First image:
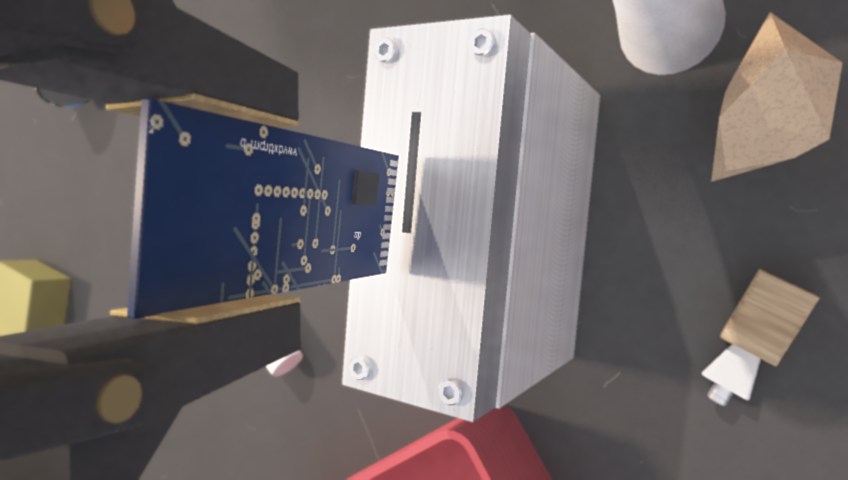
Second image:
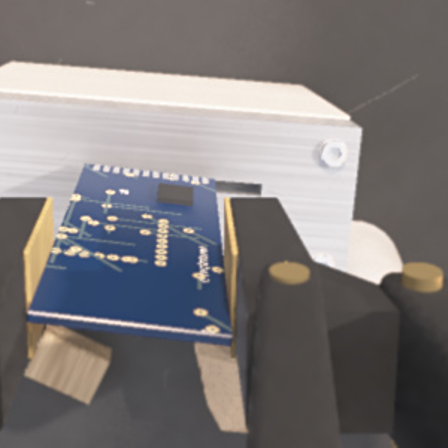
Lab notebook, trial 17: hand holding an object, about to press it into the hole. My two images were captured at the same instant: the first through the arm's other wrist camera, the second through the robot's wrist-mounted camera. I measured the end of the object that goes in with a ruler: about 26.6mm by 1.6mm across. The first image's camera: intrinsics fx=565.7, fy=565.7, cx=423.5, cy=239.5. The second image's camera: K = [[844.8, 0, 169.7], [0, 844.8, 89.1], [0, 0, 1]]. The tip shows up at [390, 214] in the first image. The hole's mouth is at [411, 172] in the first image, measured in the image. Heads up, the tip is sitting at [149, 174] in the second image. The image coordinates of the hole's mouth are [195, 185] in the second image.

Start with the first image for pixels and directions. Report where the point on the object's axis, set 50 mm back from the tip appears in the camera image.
[228, 211]
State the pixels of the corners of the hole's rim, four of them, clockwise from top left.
[411, 111], [421, 111], [411, 233], [401, 232]
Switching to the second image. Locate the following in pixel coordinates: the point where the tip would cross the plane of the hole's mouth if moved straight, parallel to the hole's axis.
[149, 170]
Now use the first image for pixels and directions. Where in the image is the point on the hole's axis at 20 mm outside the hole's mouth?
[358, 162]
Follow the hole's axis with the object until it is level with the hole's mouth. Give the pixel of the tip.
[399, 215]
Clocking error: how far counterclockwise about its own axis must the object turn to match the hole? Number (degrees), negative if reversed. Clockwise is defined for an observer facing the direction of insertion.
+2
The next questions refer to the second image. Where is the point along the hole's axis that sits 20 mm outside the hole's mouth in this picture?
[200, 209]
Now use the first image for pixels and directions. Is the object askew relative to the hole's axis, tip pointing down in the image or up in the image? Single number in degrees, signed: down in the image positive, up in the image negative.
-1
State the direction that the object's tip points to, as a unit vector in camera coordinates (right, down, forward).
[0.41, -0.03, 0.91]
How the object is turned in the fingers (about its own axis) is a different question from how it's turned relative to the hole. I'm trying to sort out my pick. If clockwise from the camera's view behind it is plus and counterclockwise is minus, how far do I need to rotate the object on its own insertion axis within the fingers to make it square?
-7°
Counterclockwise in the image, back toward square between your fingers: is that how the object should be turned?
Yes
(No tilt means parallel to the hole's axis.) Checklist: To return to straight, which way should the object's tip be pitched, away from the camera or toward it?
The tip should be pitched 6° toward the camera.
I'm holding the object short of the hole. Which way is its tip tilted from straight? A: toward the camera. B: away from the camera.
B
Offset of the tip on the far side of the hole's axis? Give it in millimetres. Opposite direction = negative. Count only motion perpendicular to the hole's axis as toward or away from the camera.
+2
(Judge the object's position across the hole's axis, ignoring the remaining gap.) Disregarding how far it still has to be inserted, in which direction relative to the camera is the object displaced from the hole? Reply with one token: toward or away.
away
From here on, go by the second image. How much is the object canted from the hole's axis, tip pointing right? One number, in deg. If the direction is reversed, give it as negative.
+2
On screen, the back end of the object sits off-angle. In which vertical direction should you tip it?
Up
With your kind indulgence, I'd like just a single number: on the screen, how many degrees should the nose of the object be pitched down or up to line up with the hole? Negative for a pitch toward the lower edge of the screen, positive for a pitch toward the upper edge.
-6°
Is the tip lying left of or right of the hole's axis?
left
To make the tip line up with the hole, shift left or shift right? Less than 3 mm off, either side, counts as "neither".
right
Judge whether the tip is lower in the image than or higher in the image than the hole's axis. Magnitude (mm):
higher, 3 mm
